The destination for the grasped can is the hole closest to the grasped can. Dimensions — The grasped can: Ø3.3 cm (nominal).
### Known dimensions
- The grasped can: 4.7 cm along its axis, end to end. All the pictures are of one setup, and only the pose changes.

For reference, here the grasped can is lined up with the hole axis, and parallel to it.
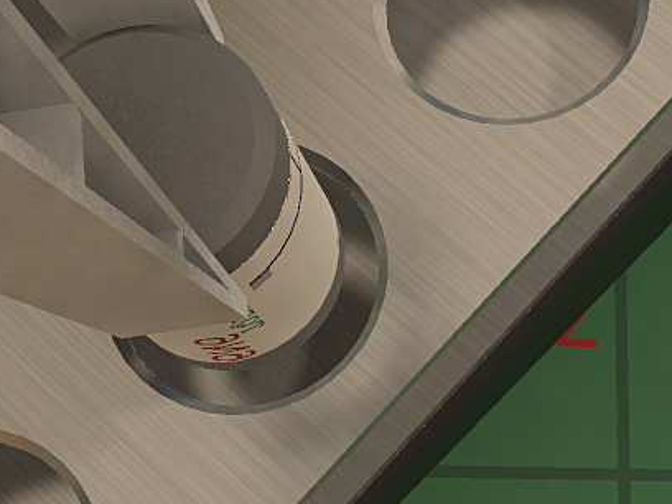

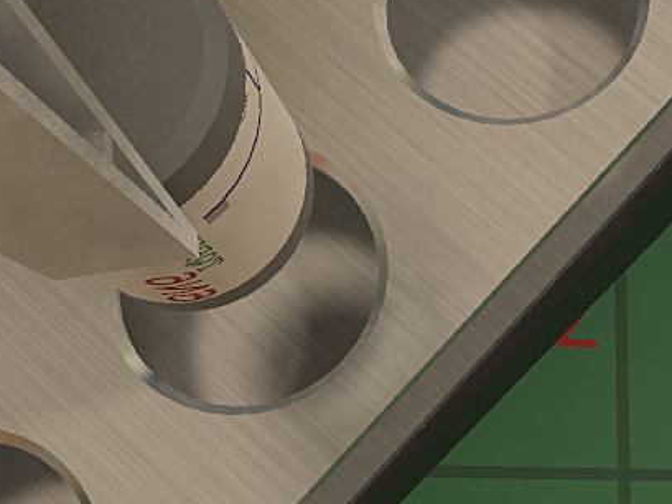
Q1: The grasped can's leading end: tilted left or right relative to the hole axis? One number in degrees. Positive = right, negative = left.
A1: 0
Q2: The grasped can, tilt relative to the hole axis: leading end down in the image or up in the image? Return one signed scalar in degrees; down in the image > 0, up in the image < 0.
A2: -3
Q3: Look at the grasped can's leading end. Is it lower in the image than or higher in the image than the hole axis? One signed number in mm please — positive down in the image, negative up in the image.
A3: -3
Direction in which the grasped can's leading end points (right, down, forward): [0.05, 0.20, 0.98]
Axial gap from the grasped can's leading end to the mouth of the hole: 24 mm

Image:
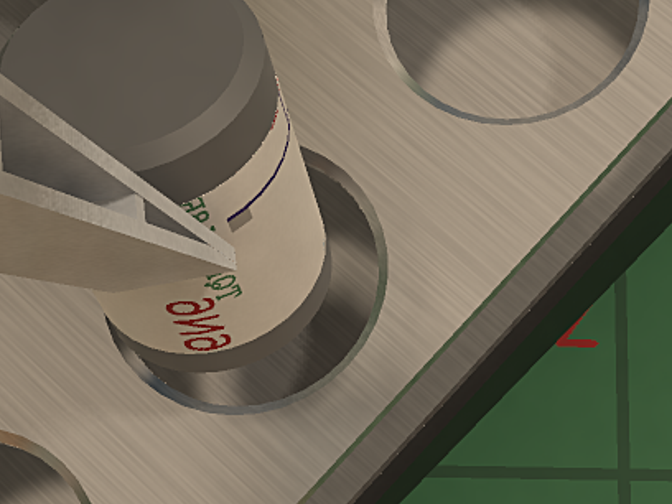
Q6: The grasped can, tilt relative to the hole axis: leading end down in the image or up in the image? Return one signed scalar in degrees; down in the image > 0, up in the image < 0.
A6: 17
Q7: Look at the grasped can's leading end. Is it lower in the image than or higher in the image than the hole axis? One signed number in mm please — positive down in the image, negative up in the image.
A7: 4
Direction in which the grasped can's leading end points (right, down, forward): [0.06, 0.53, 0.85]
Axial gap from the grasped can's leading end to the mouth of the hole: 8 mm

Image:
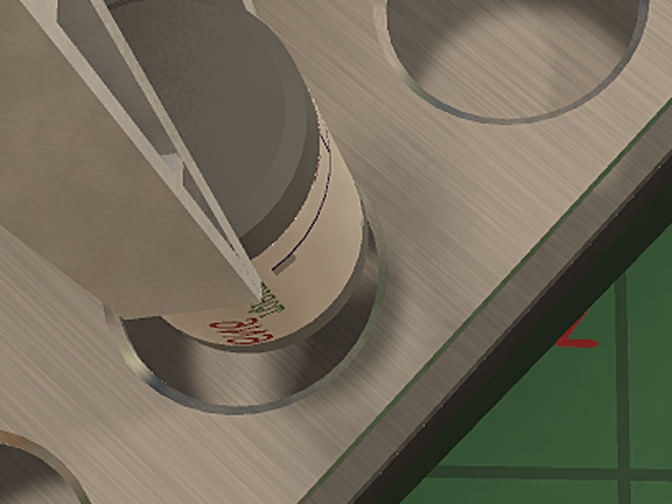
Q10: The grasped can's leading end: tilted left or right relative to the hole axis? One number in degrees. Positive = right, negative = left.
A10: -1
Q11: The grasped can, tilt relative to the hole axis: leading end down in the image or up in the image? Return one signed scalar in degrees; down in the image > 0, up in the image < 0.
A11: -2
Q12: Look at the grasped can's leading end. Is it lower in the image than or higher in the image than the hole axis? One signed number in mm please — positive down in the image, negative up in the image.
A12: 0
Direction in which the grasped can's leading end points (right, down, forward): [0.04, 0.23, 0.97]
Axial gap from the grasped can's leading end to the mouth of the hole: 12 mm

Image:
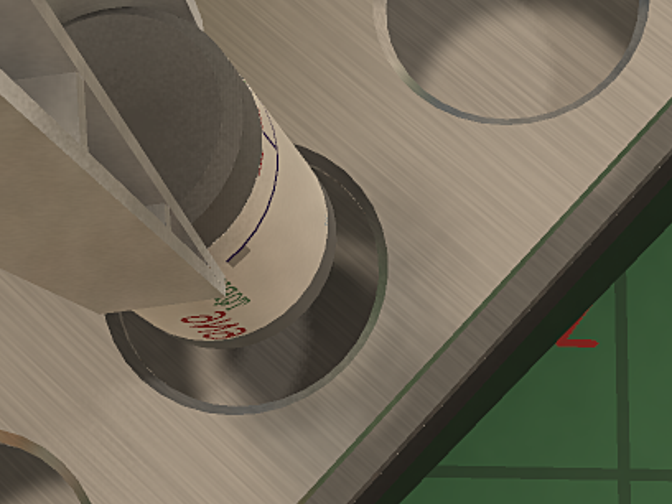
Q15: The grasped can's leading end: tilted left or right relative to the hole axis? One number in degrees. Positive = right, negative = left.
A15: 4
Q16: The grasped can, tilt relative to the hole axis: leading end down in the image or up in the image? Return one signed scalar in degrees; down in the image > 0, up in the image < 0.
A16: 0
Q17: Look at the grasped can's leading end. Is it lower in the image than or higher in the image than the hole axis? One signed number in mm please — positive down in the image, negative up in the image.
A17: -4
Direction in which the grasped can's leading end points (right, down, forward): [0.12, 0.24, 0.96]
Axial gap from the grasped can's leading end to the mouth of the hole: 1 mm

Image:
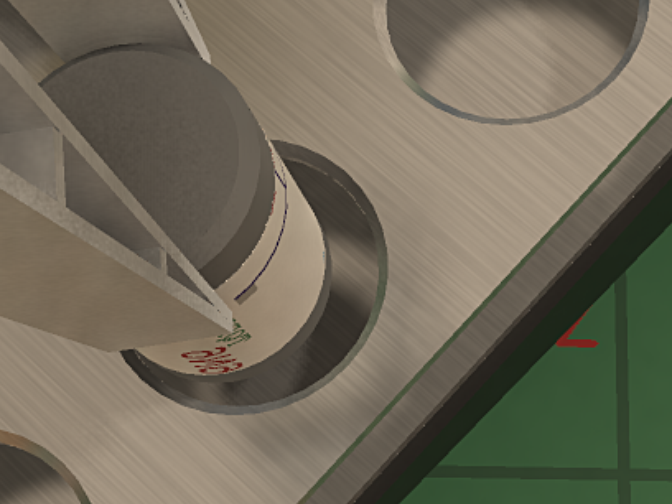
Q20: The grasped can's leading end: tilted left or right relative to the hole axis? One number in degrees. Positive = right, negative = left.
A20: 0
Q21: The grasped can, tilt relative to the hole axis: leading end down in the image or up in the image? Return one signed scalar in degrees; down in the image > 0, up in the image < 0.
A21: 0
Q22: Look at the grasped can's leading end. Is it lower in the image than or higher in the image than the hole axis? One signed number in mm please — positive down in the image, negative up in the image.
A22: 1
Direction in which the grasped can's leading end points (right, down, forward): [0.06, 0.25, 0.97]
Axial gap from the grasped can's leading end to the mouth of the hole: 0 mm

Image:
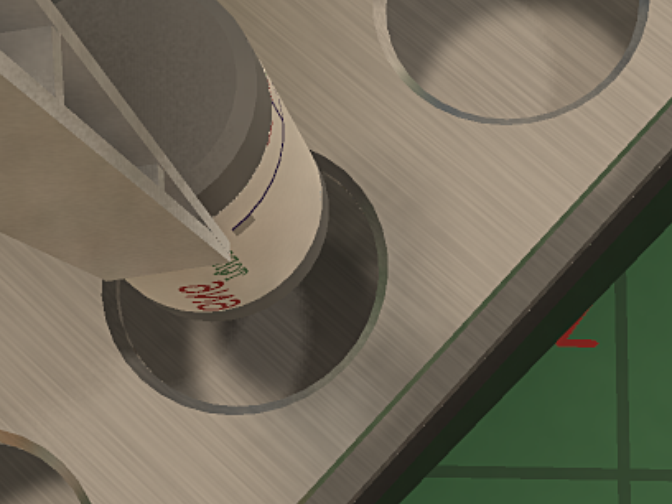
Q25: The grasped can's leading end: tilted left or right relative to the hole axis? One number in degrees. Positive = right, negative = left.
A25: 0
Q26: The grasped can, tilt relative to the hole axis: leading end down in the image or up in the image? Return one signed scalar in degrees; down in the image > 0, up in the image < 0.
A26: 0
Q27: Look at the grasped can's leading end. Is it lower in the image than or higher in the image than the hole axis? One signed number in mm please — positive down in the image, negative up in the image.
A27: -8
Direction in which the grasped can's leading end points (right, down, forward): [0.06, 0.25, 0.97]
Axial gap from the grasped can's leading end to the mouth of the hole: 1 mm

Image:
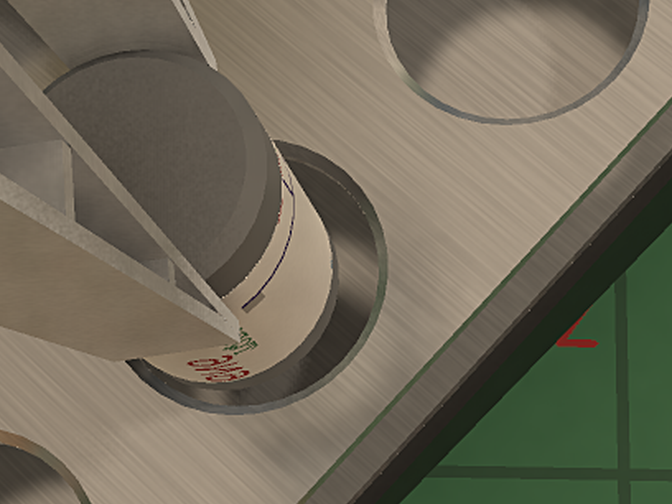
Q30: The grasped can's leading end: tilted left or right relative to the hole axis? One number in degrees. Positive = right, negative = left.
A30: 0
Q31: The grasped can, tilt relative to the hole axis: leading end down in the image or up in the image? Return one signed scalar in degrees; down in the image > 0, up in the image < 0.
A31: 0
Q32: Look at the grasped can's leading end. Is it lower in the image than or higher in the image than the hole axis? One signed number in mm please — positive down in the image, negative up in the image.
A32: 3
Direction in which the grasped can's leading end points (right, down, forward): [0.06, 0.25, 0.97]
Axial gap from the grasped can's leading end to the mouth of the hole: 2 mm
